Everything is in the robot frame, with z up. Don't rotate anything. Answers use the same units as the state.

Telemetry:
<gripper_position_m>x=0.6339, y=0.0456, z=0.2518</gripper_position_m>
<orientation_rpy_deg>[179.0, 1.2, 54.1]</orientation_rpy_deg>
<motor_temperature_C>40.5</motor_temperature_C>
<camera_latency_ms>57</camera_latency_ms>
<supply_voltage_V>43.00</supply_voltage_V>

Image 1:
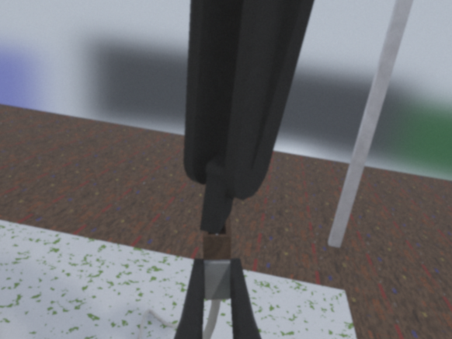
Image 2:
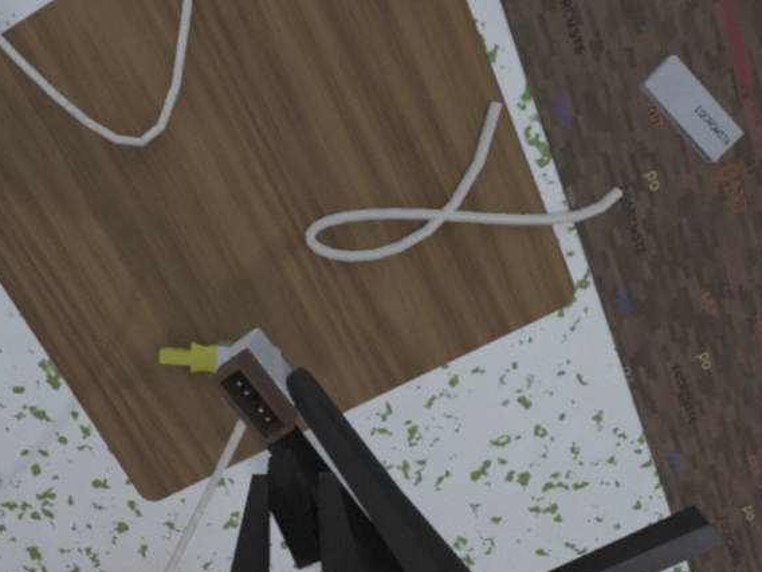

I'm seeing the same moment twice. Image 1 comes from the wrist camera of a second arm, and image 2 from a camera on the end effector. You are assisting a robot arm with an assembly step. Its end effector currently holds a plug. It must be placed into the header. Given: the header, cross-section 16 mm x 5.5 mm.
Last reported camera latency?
57 ms
